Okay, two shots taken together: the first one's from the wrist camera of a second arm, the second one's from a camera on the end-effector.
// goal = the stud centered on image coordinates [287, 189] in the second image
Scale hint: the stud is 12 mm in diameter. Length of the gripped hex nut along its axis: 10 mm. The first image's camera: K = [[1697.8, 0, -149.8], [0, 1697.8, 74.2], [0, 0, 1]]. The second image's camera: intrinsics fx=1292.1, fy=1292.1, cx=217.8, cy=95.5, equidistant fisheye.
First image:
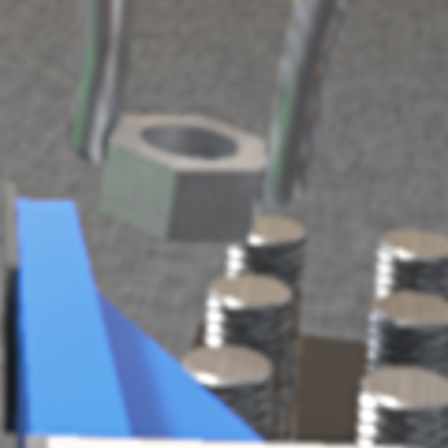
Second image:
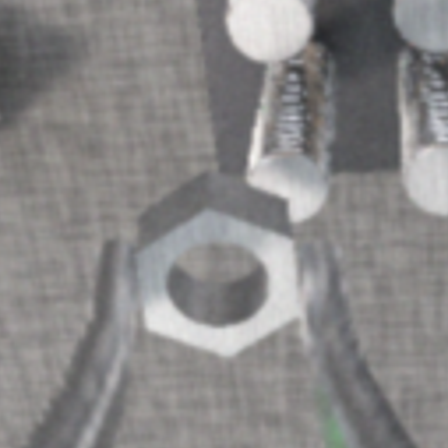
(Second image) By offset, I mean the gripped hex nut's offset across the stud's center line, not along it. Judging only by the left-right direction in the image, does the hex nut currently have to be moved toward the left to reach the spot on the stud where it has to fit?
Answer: No
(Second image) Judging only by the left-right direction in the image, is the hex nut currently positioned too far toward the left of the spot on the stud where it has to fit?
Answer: Yes
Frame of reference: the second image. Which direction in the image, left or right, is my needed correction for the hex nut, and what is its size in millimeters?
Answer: Right, 8.1 mm
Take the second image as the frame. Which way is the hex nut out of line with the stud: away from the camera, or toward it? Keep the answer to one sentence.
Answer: It is out of line toward the camera.
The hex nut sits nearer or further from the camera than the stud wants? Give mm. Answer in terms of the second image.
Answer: Nearer, 1.4 mm.
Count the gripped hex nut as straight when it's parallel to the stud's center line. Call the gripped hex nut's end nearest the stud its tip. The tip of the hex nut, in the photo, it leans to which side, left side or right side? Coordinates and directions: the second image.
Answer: left
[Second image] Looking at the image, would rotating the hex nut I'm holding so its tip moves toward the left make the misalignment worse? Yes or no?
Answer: Yes
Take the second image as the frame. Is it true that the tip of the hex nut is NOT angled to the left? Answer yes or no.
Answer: no
